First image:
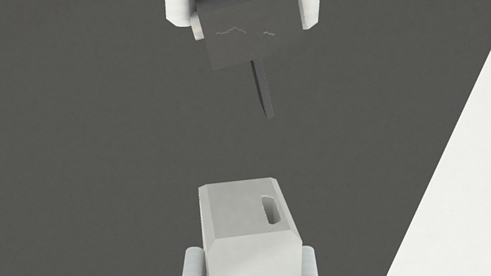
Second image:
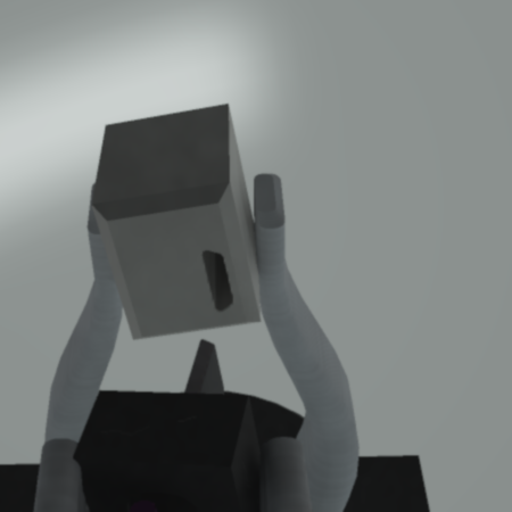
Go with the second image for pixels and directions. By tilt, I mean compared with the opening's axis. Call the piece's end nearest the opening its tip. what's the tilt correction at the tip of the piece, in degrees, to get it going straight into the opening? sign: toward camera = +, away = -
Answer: -2.0°
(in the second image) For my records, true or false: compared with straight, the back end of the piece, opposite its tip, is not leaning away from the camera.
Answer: False
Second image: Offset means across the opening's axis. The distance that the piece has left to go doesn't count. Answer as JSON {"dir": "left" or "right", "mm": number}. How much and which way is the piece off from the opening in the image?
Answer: {"dir": "left", "mm": 0.8}
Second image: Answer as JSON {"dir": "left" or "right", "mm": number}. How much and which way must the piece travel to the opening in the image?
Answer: {"dir": "right", "mm": 0.8}
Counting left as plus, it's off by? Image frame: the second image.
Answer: 0.8 mm
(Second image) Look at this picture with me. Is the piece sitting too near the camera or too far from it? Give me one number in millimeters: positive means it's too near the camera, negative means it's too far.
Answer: +4.7 mm
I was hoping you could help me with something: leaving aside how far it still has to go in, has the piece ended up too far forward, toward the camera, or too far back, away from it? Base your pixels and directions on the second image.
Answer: forward
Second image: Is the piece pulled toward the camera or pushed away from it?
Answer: pulled
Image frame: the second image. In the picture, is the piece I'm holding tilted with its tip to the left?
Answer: No
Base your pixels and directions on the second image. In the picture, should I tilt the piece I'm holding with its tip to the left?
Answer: Yes
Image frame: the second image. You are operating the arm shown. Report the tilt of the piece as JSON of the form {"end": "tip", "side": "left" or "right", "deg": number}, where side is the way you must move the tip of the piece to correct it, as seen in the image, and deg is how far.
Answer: {"end": "tip", "side": "left", "deg": 11.2}
